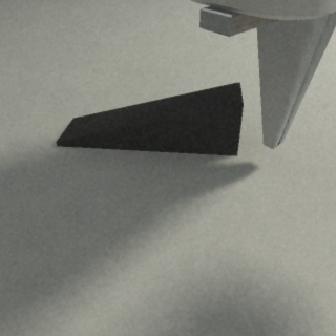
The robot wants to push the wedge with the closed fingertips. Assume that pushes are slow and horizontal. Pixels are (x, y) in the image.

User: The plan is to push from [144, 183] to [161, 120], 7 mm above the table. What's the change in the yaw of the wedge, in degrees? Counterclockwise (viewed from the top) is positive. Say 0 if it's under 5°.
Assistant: -36
